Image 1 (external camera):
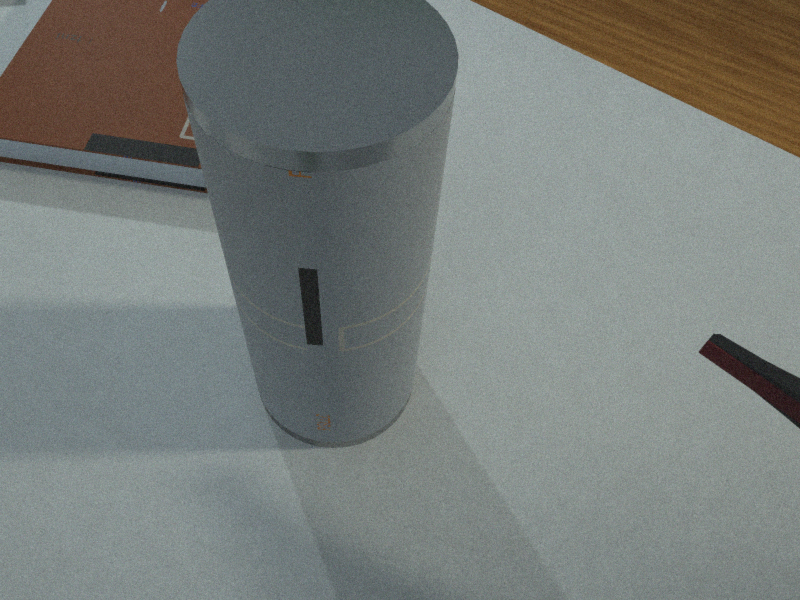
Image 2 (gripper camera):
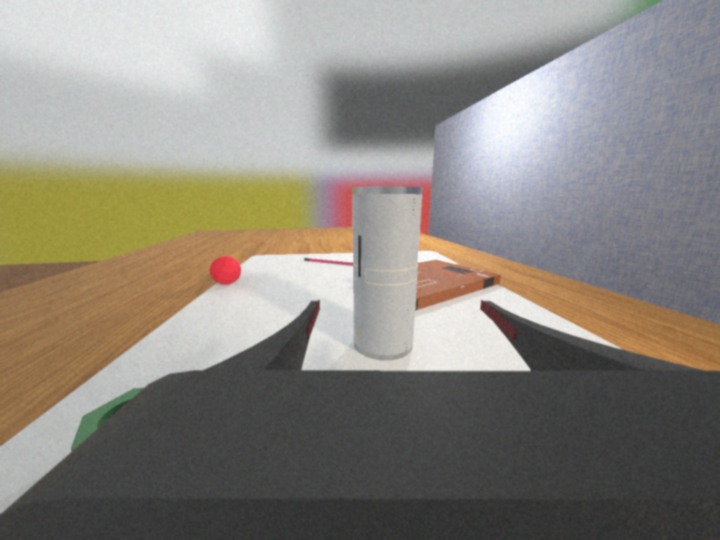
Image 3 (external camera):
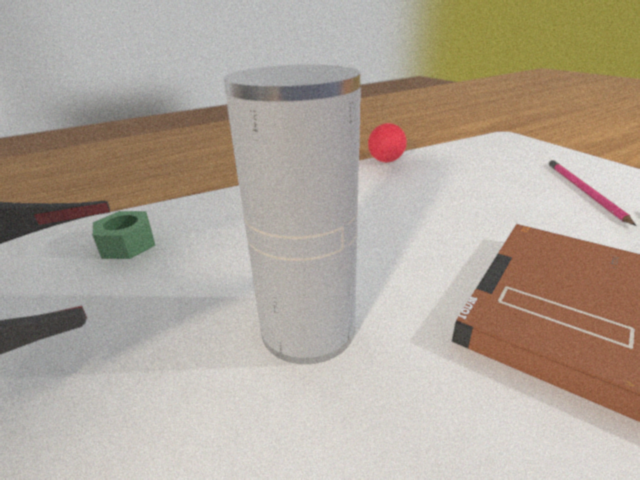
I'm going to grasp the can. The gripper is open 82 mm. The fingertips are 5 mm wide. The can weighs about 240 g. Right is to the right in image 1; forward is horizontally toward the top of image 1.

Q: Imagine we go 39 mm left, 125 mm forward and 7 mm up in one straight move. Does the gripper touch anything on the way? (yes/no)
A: yes
